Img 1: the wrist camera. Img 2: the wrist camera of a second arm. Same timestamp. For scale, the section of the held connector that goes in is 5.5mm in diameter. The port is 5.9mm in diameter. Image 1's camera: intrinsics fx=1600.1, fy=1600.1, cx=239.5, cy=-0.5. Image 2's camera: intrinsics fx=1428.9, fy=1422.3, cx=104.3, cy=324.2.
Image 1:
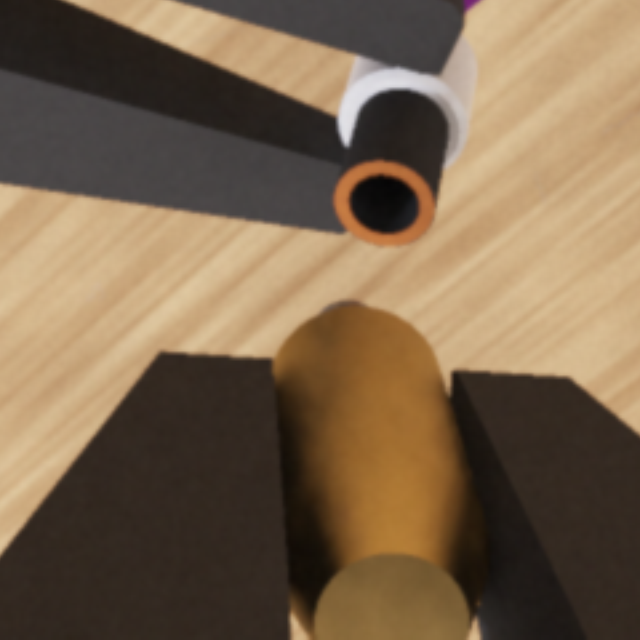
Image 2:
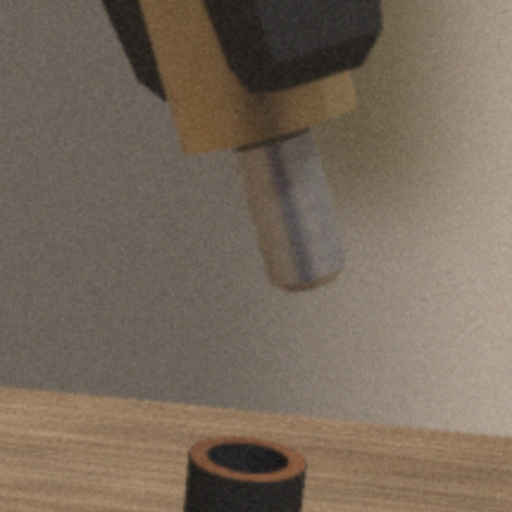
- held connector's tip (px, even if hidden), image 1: (346, 330)
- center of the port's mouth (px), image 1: (384, 204)
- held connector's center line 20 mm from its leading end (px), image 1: (364, 446)
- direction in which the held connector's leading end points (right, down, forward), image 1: [0.01, -0.16, 0.99]
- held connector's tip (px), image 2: (310, 283)
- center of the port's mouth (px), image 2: (247, 458)
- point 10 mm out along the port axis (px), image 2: (261, 324)
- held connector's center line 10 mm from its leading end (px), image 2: (272, 142)
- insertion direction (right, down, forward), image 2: [-0.07, 0.95, 0.29]
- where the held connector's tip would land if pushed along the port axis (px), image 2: (290, 461)
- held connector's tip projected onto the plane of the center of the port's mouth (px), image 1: (370, 231)

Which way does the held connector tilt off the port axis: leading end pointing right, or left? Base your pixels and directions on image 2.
right

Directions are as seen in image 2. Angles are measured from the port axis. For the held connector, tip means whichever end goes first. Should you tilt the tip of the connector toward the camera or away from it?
away

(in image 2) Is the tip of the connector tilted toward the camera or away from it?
toward
